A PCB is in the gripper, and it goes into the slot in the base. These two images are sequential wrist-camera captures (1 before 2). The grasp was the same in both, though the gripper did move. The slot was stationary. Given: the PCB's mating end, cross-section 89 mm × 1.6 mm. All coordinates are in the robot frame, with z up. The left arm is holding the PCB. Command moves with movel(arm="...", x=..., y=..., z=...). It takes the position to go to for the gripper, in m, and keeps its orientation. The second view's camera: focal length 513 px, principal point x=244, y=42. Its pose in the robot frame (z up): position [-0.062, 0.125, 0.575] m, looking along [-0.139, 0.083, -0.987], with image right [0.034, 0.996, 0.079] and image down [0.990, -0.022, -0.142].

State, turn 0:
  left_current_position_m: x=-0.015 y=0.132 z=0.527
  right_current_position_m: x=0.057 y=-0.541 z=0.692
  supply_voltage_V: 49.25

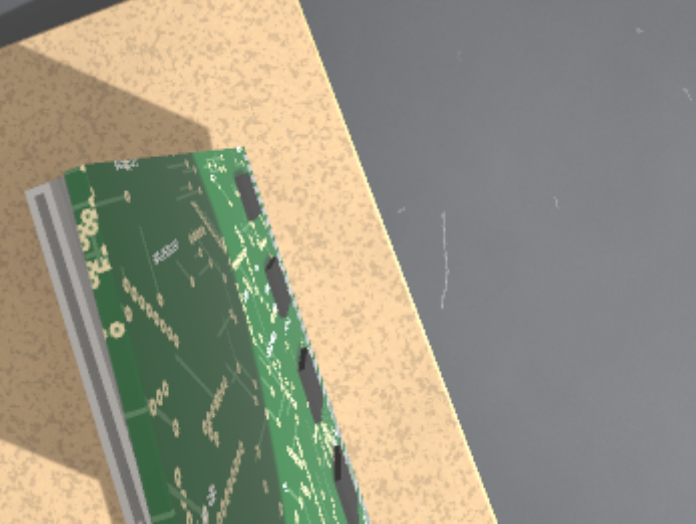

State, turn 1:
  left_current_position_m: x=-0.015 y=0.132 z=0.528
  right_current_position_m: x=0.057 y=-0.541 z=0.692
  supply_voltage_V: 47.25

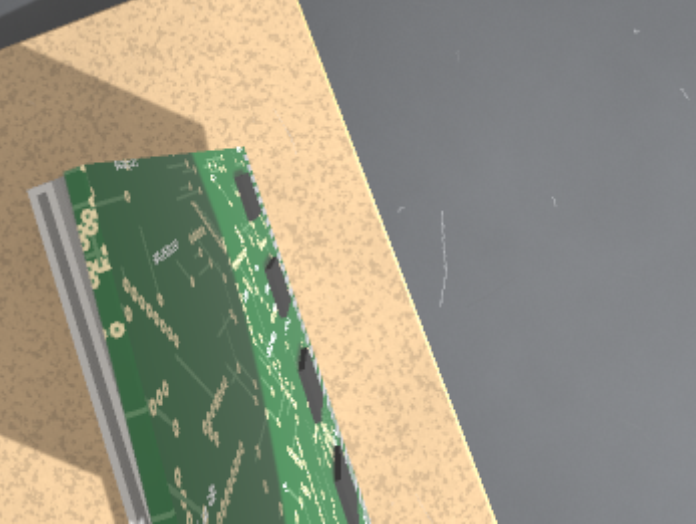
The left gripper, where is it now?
x=-0.015 y=0.132 z=0.528
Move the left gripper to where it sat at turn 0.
movel(arm="left", x=-0.015, y=0.132, z=0.527)
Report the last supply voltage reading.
47.25 V
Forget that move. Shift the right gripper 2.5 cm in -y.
movel(arm="right", x=0.057, y=-0.566, z=0.692)
